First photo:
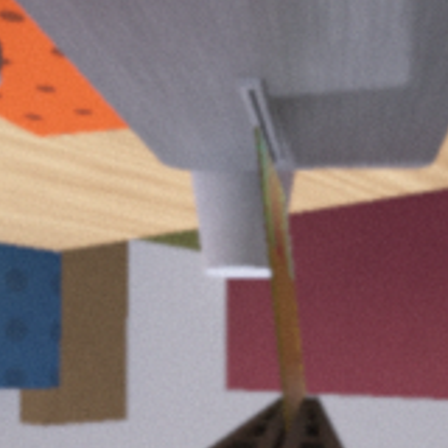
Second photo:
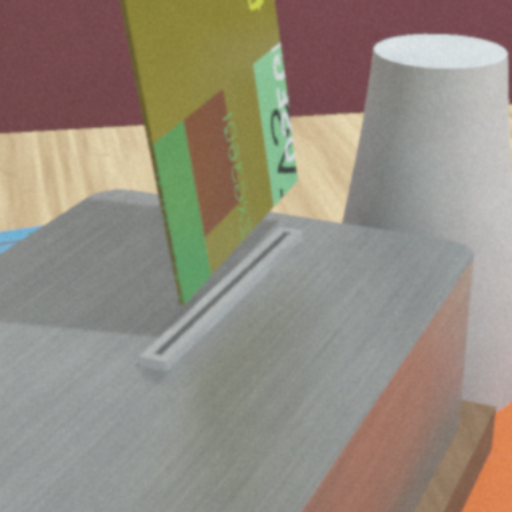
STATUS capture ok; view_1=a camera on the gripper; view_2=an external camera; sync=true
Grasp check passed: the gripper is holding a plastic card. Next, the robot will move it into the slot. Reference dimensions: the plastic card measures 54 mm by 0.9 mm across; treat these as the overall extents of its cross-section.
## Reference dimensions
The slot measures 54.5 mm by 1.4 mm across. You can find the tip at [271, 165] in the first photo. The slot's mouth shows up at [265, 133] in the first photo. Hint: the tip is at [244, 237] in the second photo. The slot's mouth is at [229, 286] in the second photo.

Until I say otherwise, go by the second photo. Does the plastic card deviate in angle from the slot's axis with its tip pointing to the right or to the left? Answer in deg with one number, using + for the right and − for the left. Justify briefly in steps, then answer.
Tip at [244, 237]
30 mm back along its center line: [218, 72]
If it were straight, that would be at [241, 70]
The difference has a component of 23.5 px to the left
At about 6.0 px/mm, that's 23.5 / 6.0 = 3.9 mm
Its rear end leans asin(3.9 / 30) = 7° that way, so its tip points to the right
=> 7
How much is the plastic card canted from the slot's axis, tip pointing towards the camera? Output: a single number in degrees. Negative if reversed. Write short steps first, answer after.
If it were straight, the plastic card would be seen about 67° from end-on
It's seen about 67° from end-on
Its rear end leans 67 - 67 = 0°
=> 0
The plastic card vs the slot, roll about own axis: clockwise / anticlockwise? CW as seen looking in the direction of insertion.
Anticlockwise
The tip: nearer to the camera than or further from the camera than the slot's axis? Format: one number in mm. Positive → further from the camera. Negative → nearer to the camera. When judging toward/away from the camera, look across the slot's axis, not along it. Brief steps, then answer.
The second photo: tip at [244, 237], slot at [229, 286]
The first photo: tip at [271, 165], slot at [265, 133]
Let g be the gap along the axis, d the offset away from the second photo's camera, and s the offset to the right in the second photo
s ≈ 2.9 mm
In the second photo it looks 8.8 mm out along the axis: 0.91 g + 0.42 d = 8.8
In the first photo it looks 1.9 mm across the axis (right is positive): 0.52 d - 0.85 s = 1.9
Solving: g = 5.8 mm, d = 8.4 mm
=> 8.4
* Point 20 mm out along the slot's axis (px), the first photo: [264, 210]
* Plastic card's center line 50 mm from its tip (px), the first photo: [291, 349]
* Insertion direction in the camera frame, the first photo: [0.01, -1.00, 0.00]
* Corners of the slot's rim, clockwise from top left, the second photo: [156, 351], [282, 233], [289, 234], [163, 352]
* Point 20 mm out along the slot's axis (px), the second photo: [226, 178]
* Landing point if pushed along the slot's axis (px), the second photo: [245, 266]
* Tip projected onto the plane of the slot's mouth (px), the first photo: [272, 144]
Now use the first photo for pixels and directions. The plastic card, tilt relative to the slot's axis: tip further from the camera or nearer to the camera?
Further
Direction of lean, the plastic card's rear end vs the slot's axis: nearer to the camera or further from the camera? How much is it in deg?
Nearer, 4°
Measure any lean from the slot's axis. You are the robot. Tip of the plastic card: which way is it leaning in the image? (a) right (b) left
b
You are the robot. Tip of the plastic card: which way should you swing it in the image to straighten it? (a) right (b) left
a
